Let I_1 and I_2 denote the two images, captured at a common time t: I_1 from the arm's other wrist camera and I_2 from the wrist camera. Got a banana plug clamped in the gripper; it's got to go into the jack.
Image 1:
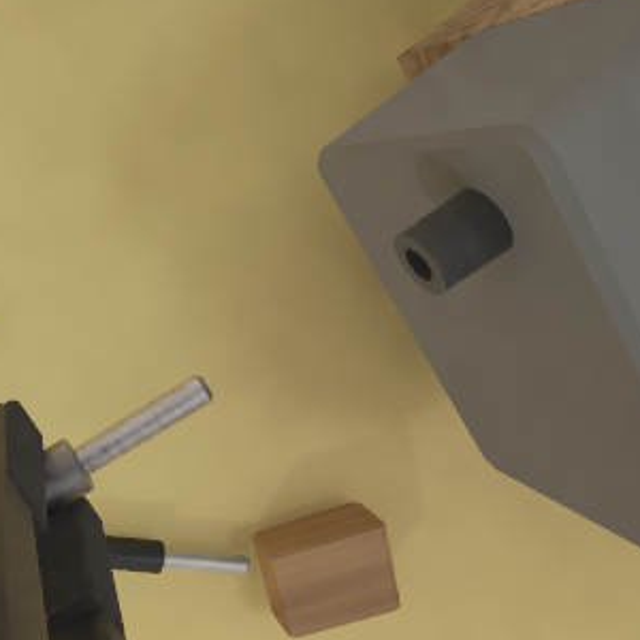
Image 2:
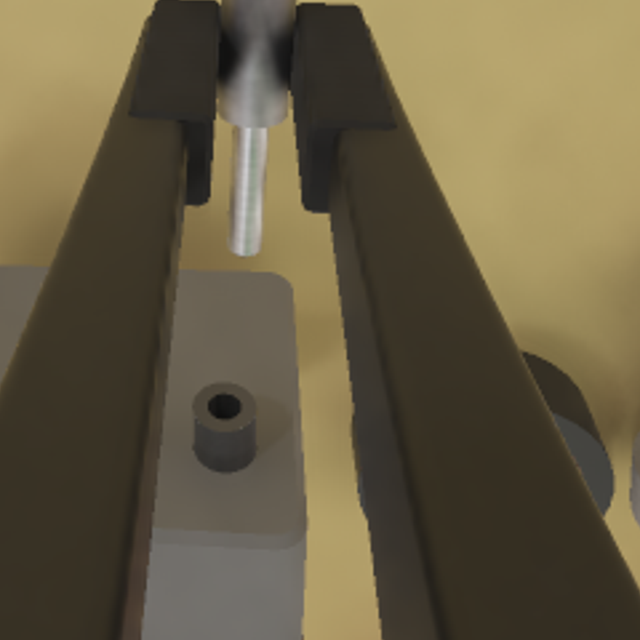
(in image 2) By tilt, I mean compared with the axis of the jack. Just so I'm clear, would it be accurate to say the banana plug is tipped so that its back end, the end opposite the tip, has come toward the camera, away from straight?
No
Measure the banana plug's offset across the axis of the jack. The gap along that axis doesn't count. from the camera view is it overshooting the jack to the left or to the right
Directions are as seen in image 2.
to the right
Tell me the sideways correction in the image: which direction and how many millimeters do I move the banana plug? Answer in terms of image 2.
Left, 3 mm
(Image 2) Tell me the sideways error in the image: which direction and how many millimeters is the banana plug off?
Right, 3 mm
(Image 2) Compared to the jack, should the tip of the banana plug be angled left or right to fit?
Right.
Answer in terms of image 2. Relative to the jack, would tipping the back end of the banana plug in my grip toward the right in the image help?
No
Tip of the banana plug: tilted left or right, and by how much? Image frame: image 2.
Left by 3°
